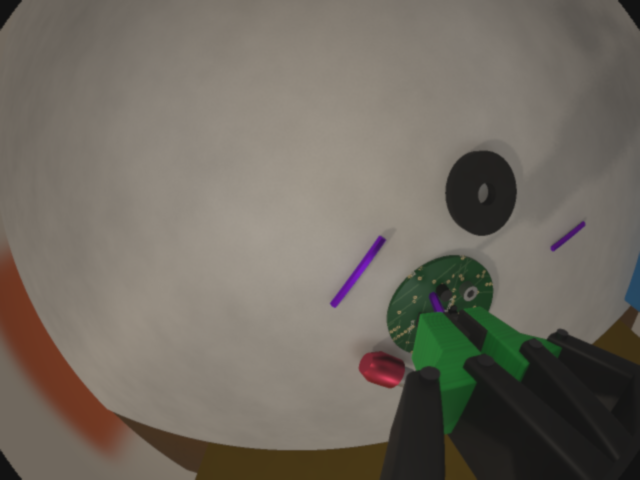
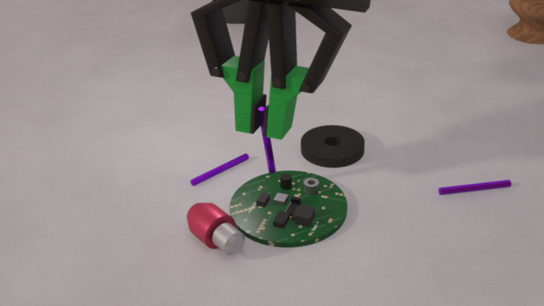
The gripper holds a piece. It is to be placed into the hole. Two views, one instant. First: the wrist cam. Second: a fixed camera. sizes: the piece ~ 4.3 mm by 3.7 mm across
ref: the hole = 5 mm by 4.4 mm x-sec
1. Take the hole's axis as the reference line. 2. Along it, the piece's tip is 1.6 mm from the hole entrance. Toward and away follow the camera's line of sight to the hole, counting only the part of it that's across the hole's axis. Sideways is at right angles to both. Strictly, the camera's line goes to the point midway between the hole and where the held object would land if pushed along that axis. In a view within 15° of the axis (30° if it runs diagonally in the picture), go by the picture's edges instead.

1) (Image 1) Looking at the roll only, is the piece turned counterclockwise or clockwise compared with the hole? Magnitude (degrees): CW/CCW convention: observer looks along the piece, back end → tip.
Hard to tell from this view: probably between 32° clockwise and 10° counterclockwise. I'd look again from closer, or from another side.
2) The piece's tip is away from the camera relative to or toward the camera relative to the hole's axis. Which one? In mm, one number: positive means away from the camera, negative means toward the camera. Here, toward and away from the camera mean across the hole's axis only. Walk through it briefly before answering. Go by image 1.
Image 1: tip at (432, 295), hole at (470, 293)
Image 2: tip at (272, 171), hole at (311, 182)
Let g be the gap along the axis, d the offset away from image 1's camera, and s the offset to the right in image 1
s ≈ -15.2 mm
In image 1 it looks -12.6 mm out along the axis: 0.71 g + 0.7 d + 0.06 s = -12.6
In image 2 it looks 6.1 mm out along the axis: 0.81 g - 0.5 d + 0.29 s = 6.1
Solving: g = 1.6 mm, d = -18.4 mm
So: -18.4
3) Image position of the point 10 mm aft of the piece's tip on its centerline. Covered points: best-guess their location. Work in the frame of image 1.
(437, 307)
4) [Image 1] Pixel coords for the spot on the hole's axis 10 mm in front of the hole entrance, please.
(479, 304)
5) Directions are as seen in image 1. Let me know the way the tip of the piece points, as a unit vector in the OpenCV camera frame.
[0.16, -0.35, 0.92]
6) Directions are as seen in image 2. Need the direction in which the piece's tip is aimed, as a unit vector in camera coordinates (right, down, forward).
[0.14, 0.83, 0.54]
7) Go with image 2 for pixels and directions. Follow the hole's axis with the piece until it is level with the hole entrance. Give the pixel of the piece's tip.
(272, 174)
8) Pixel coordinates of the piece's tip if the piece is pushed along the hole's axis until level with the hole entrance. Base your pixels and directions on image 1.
(431, 293)
